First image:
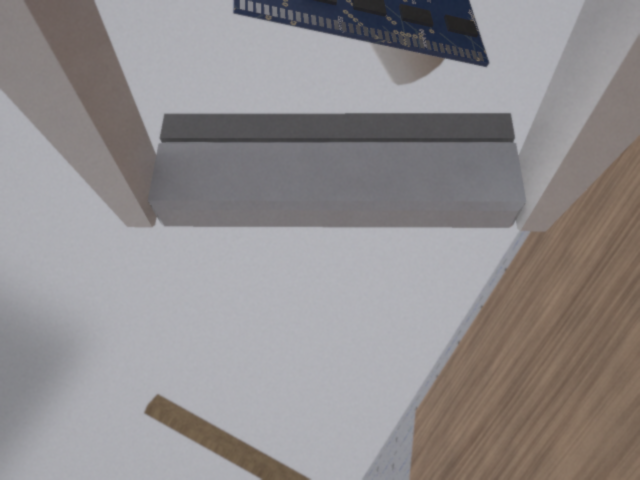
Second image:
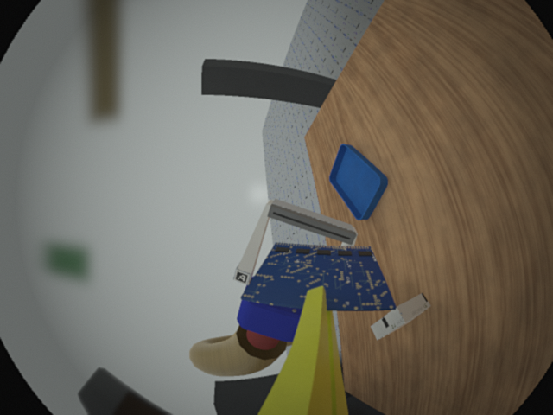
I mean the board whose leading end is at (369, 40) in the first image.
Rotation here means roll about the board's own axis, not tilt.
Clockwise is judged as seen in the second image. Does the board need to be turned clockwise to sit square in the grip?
No
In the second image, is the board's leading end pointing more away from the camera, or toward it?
Away
